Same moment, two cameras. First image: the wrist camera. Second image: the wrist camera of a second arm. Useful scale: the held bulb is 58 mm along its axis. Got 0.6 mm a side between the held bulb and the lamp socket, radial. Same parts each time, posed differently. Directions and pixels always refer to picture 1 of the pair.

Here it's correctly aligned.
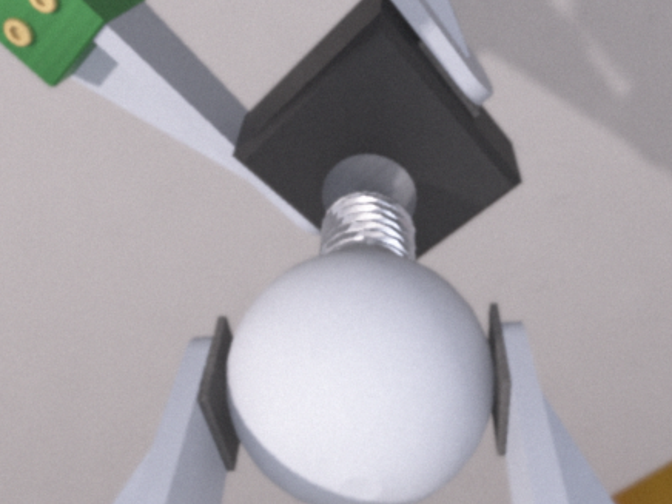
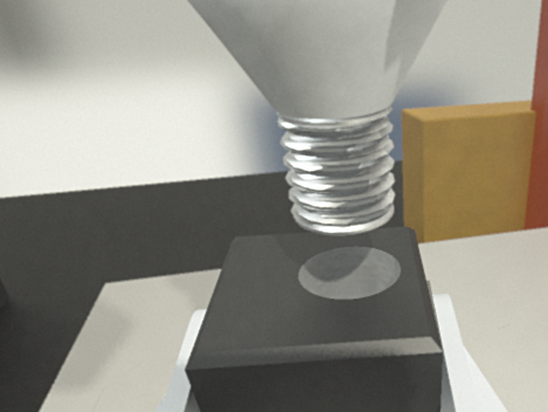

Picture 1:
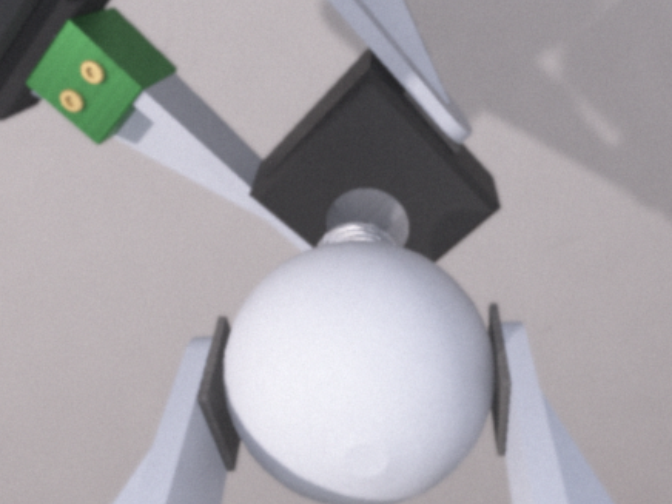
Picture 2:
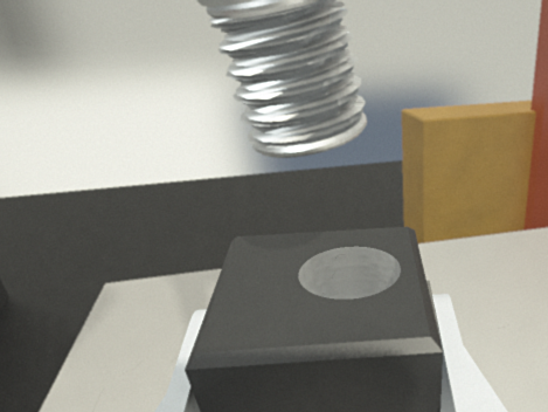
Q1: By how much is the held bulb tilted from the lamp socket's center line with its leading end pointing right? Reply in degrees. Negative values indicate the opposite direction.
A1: -3
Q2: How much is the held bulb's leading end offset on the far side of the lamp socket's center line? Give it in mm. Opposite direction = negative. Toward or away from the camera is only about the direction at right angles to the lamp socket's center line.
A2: -5.6
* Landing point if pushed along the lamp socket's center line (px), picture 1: (363, 203)

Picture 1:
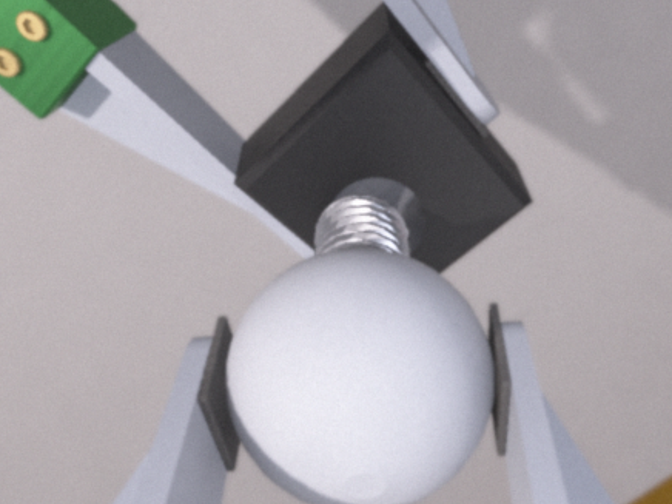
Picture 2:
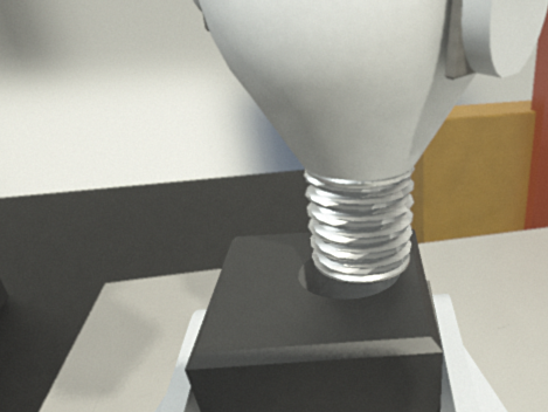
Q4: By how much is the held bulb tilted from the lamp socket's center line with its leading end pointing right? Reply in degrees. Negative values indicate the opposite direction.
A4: 2
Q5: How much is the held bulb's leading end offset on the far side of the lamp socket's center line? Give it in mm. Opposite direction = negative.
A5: 0.2
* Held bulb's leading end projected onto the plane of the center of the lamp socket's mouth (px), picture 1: (361, 225)

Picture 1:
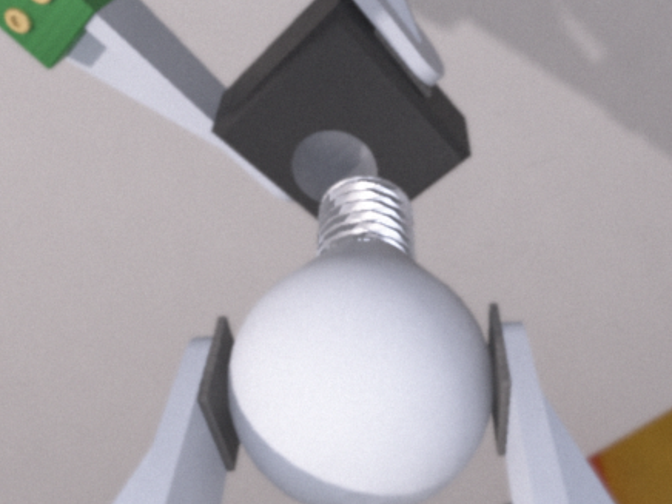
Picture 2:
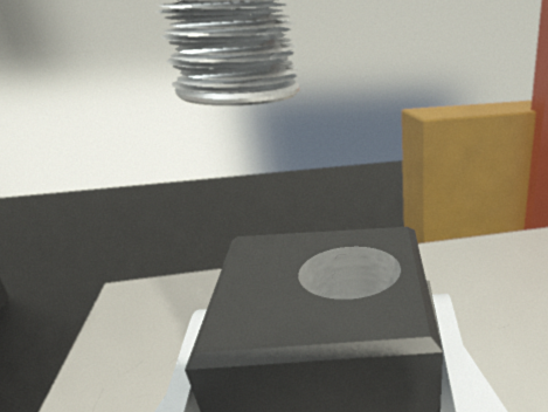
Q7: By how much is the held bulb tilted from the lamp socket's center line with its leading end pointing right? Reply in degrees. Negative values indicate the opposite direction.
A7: -1
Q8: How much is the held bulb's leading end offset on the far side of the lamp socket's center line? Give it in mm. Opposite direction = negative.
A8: -10.8
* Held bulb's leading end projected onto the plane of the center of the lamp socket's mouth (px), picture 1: (369, 126)

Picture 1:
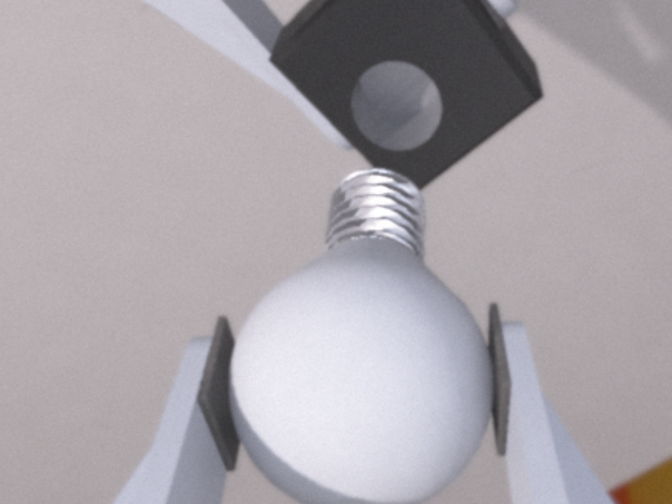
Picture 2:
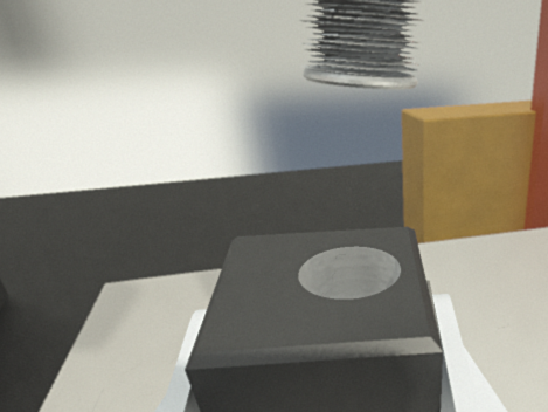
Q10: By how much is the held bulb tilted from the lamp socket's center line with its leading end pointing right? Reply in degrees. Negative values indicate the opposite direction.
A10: -1
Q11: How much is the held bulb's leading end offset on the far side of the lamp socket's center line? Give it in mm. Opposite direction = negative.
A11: 4.1
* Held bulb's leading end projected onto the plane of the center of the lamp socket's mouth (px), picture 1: (387, 126)
